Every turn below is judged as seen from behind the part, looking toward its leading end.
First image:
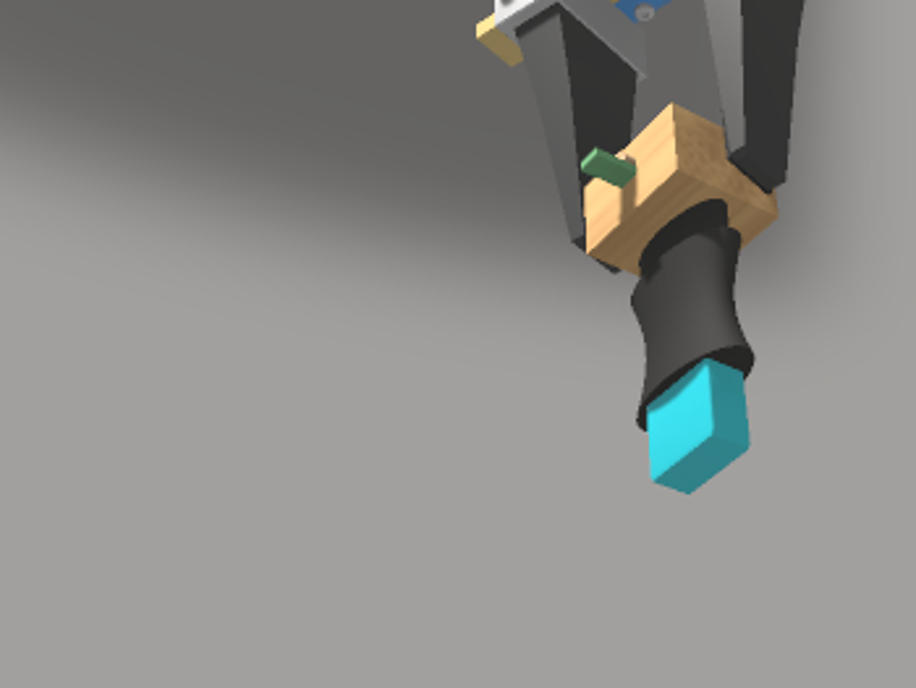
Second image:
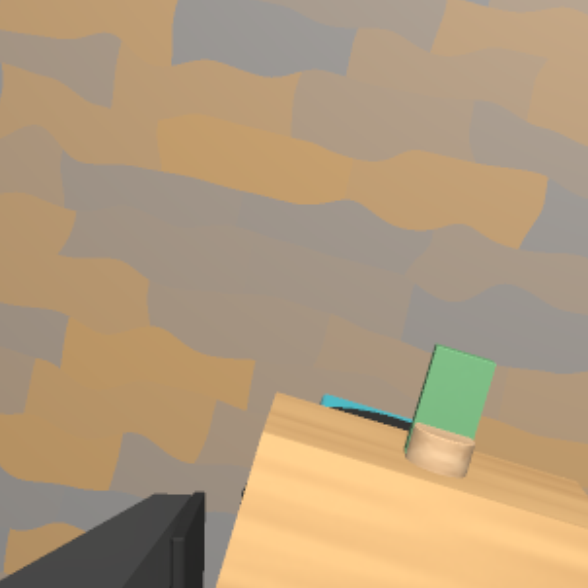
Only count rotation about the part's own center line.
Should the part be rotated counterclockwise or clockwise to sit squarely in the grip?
Counterclockwise
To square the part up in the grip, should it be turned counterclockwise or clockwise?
Counterclockwise
